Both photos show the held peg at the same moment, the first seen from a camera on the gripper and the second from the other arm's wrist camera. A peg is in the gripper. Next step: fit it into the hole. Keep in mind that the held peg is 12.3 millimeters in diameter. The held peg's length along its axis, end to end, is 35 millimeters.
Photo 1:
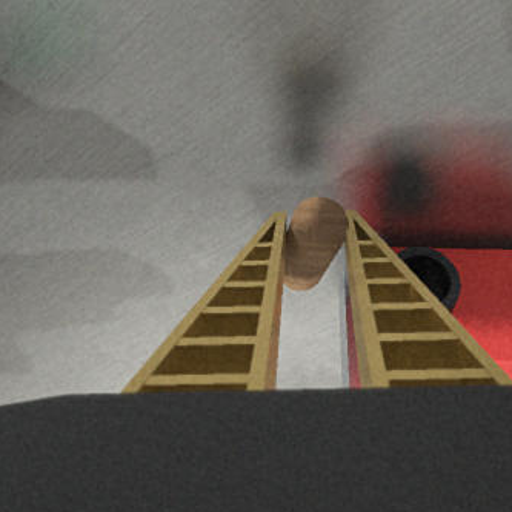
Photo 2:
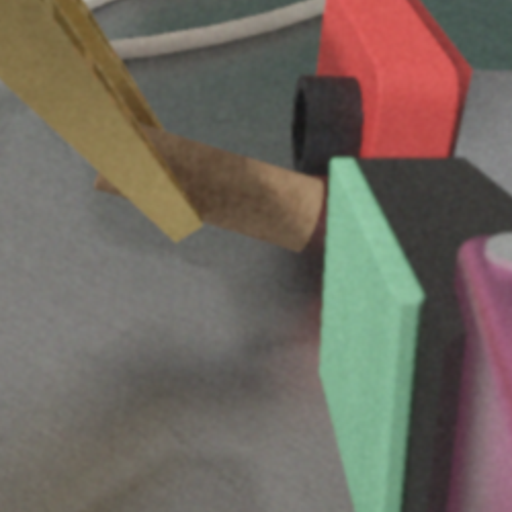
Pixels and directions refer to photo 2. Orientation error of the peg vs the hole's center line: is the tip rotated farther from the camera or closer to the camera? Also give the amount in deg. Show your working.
If it were straight, the peg would be seen about 79° from end-on
It's seen about 76° from end-on
Its tail end leans 79 - 76 = 3° closer to the camera, so its tip points farther from the camera
=> farther, 3 degrees
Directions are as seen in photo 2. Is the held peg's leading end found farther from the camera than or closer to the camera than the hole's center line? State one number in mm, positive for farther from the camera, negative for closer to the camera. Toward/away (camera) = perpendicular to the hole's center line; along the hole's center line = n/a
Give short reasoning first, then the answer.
Photo 2: tip at (308, 215), hole at (299, 125)
Photo 1: tip at (300, 266), hole at (423, 279)
Let g be the gap along the axis, d the offset away from photo 2's camera, and s the offset downward in photo 2
s ≈ 16.0 mm
In photo 2 it looks -2.0 mm out along the axis: 0.98 g + 0.17 d - 0.01 s = -2.0
In photo 1 it looks -30.1 mm across the axis (right is positive): 0.63 d - 0.78 s = -30.1
Solving: g = 3.0 mm, d = -28.0 mm
=> -28.0
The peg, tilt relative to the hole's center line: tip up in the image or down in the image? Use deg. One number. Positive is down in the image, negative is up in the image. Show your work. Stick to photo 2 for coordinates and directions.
Tip at (308, 215)
20 mm back along its center line: (193, 179)
If it were straight, that would be at (187, 213)
The difference has a component of 33.9 px up in the image
At about 6.14 px/mm, that's 33.9 / 6.14 = 5.5 mm
Its tail end leans asin(5.5 / 20) = 16° that way, so its tip points down in the image
=> 16
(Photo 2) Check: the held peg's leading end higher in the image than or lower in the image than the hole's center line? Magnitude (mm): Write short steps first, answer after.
Tip at (308, 215), hole at (299, 125)
Gap along the axis ≈ 3.1 mm
Pushed straight in, it lands at (327, 216)
Its miss has a component of 89.7 px down in the image
Scale that way ≈ 5.62 px/mm
Offset = 89.7 / 5.62 = 16.0 mm
=> lower, 16.0 mm
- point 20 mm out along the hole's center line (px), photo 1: (437, 237)
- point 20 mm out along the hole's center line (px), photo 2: (195, 122)
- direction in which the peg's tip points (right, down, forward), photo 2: [0.95, 0.29, 0.11]
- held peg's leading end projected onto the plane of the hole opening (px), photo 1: (299, 272)
